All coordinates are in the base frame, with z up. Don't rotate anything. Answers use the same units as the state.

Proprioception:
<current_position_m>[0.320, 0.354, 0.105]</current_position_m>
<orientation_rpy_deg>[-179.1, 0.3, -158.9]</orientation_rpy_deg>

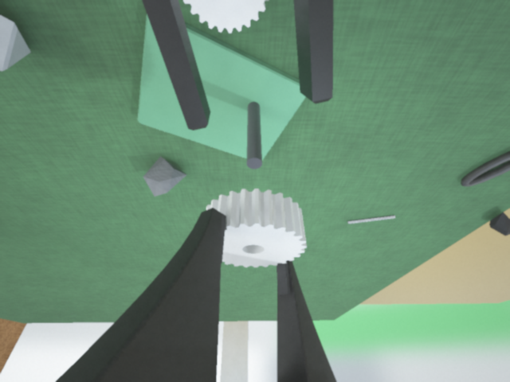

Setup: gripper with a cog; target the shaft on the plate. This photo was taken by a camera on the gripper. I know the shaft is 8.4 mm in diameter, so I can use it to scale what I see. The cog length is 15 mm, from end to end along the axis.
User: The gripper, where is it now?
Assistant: [0.320, 0.354, 0.105]
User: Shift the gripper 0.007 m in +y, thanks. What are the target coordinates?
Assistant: [0.320, 0.361, 0.105]
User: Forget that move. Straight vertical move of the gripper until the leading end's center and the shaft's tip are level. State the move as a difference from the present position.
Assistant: [0.000, 0.000, -0.033]
